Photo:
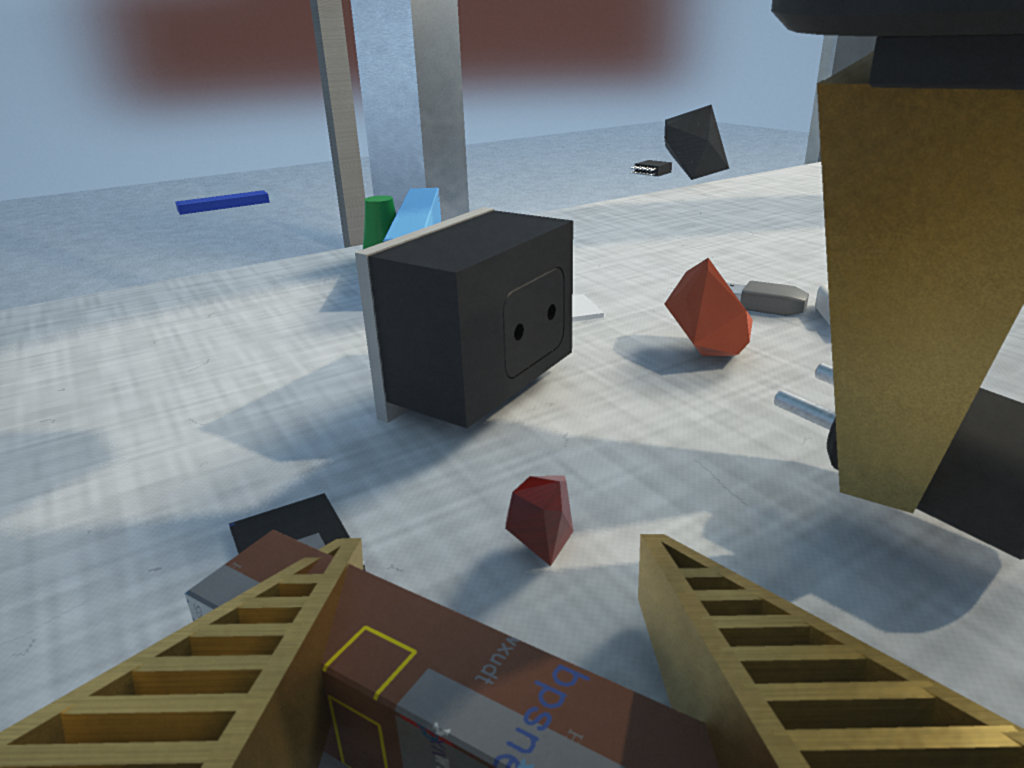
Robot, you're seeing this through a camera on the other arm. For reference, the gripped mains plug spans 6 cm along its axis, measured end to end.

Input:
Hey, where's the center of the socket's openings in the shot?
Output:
(535, 321)
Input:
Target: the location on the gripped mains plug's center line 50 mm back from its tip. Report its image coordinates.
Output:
(1017, 475)
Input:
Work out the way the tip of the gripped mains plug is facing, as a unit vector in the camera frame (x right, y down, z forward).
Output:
[-0.65, -0.39, 0.66]
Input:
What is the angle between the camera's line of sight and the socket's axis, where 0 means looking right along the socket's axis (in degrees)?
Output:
60°
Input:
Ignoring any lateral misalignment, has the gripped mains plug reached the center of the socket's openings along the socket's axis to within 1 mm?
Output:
No
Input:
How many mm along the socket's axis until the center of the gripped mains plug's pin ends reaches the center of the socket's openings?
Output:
79.0 mm
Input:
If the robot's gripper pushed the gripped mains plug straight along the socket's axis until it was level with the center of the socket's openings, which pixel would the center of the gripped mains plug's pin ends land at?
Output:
(535, 324)
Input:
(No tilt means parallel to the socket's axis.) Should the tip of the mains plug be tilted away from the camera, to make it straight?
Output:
No
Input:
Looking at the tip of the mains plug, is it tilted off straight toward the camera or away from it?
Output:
Away
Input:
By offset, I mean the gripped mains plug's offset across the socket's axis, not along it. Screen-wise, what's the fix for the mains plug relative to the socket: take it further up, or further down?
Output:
Take it further up on the screen.
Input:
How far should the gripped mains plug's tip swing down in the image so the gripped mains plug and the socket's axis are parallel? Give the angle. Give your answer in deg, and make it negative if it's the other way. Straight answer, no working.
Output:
10
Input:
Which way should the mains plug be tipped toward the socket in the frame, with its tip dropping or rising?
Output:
dropping
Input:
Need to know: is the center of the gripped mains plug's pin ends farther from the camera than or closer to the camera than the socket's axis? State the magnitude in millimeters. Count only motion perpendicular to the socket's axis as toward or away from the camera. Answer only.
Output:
Farther, 0.5 mm
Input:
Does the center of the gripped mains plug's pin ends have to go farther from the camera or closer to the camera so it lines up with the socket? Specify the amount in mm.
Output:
Closer, 0.5 mm
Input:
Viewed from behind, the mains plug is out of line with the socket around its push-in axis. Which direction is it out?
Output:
Counterclockwise
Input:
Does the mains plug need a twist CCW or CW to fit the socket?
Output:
It needs a 4° twist CW.
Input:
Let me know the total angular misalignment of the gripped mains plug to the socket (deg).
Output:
16°
